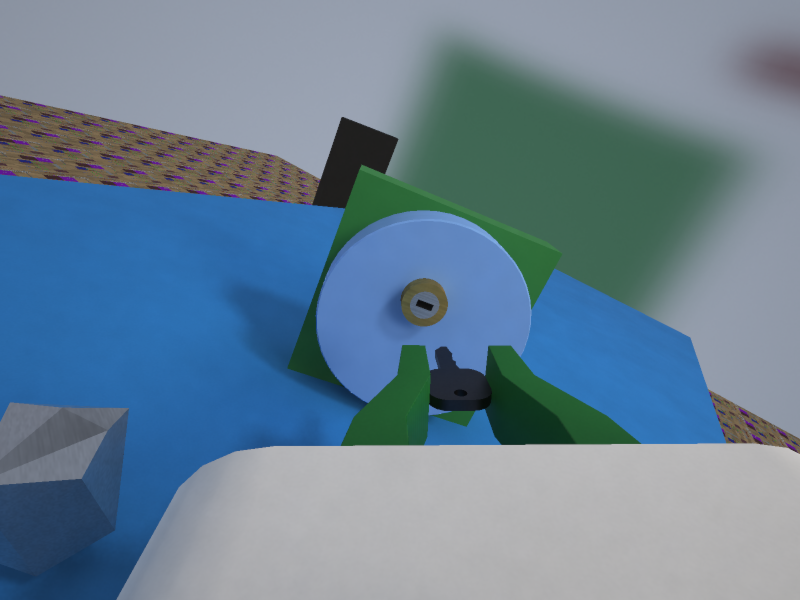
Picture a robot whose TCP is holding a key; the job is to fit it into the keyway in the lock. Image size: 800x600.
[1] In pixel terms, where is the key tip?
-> (443, 350)
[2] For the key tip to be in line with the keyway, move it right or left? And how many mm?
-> 3.1 mm left
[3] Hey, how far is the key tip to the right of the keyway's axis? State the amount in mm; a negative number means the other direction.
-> 3.1
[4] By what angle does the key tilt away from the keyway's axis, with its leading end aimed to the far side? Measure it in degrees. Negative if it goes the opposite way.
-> 3
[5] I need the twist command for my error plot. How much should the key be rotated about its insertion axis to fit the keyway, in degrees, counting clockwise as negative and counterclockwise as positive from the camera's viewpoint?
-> -21°
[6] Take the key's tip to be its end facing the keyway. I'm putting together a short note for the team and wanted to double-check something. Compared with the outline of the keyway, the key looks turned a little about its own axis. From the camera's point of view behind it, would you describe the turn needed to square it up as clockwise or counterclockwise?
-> Clockwise
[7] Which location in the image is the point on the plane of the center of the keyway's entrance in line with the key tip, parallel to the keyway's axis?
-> (433, 310)
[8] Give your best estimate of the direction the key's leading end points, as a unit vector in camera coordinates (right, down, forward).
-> [-0.06, -0.32, 0.94]
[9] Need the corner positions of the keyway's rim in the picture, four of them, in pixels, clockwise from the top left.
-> (418, 299), (433, 305), (431, 311), (415, 305)
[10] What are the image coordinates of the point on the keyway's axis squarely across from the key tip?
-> (433, 344)
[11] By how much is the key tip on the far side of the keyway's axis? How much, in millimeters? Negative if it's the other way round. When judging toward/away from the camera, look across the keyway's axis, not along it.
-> 3.2
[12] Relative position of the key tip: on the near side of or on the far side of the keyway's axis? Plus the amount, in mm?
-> 3.2 mm to the far side
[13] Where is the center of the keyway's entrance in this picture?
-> (424, 305)
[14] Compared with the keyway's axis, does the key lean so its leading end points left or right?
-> Left
